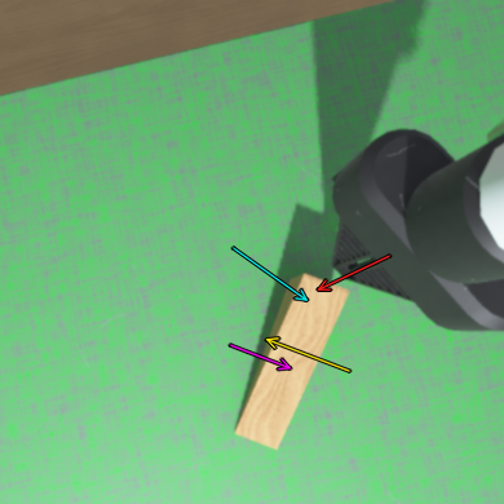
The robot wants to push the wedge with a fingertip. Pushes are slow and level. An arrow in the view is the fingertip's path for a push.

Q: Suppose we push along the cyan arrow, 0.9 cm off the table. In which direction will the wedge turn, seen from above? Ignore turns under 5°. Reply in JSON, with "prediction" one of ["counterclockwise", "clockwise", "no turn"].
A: {"prediction": "clockwise"}
